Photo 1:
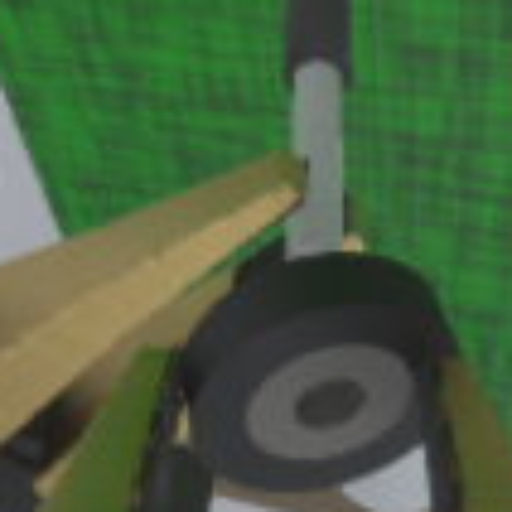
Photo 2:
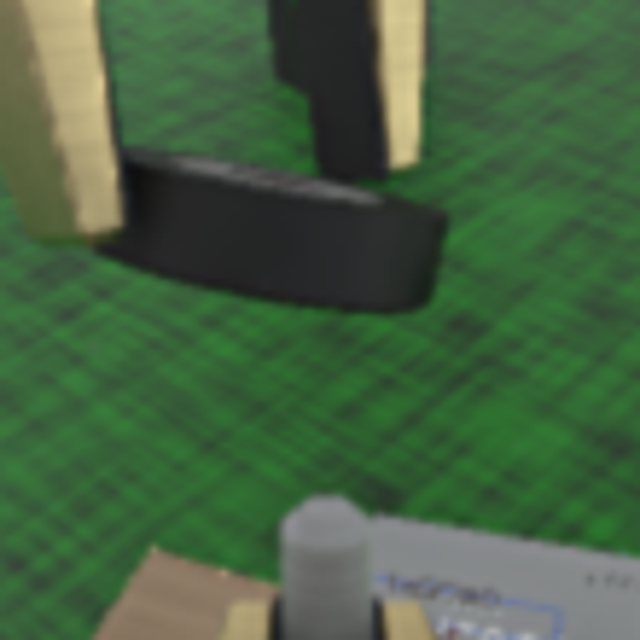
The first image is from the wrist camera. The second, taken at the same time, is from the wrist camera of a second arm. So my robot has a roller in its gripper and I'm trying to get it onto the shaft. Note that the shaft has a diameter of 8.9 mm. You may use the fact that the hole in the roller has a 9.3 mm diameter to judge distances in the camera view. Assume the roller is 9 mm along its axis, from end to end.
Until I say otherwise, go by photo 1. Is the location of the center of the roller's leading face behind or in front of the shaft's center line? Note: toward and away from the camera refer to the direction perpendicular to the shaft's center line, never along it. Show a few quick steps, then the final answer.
Photo 1: leading end at (312, 345), shaft at (314, 276)
Photo 2: leading end at (257, 272), shaft at (327, 508)
Let g be the gap along the axis, d the offset away from photo 1's camera, and s the offset to the right in photo 1
s ≈ -0.2 mm
In photo 1 it looks 8.8 mm out along the axis: 0.71 g + 0.7 d = 8.8
In photo 2 it looks 22.5 mm out along the axis: 0.88 g - 0.34 d + 0.32 s = 22.5
Solving: g = 21.9 mm, d = -9.7 mm
So: in front

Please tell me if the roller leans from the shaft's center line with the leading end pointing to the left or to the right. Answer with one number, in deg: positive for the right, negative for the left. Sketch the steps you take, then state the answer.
Leading end at (312, 345)
10 mm back along its center line: (332, 409)
If it were straight, that would be at (311, 410)
The difference has a component of 20.9 px to the right
At about 8.22 px/mm, that's 20.9 / 8.22 = 2.5 mm
Its tail end leans asin(2.5 / 10) = 14° that way, so its leading end points to the left
So: -14

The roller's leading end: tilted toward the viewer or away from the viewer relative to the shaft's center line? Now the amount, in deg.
toward, 1°
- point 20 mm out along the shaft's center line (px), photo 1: (313, 383)
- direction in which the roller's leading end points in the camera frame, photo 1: [-0.23, -0.55, 0.80]
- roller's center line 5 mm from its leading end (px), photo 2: (266, 222)
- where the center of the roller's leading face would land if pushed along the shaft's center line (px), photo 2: (260, 475)
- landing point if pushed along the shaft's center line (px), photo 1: (314, 229)

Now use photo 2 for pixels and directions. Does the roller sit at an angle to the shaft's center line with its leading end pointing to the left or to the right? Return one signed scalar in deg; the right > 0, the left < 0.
-11

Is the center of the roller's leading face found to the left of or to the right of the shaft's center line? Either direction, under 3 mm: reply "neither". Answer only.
left

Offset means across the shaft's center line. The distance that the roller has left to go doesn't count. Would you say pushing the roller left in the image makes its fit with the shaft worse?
Yes
